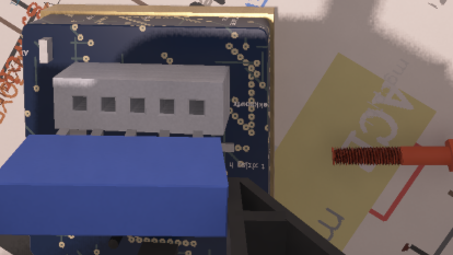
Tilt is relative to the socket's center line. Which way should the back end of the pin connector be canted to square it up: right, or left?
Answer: It should be canted left.

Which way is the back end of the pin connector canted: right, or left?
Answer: It's canted right.

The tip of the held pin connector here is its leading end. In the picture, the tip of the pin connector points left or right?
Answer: left

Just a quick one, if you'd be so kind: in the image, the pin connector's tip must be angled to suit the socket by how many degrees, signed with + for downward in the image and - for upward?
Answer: -4.2°

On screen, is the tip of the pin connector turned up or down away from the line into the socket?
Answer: down

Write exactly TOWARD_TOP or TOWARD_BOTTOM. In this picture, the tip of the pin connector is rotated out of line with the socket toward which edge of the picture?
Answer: TOWARD_BOTTOM

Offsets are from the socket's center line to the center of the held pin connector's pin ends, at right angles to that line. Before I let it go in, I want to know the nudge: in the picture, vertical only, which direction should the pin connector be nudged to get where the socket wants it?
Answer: Up

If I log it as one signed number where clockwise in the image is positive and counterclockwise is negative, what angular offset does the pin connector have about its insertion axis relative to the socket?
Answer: 2.1°

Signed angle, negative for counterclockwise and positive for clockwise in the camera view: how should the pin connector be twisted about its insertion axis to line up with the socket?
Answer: -2.1°

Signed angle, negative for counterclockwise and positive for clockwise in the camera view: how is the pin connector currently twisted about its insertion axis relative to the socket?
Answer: 2.1°

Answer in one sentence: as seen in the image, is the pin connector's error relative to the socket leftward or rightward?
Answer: Its error is rightward.
